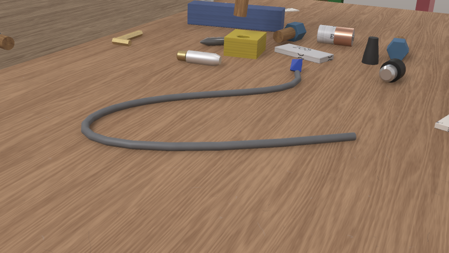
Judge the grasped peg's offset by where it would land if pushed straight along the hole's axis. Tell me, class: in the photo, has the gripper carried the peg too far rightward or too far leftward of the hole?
It has carried it too far leftward.
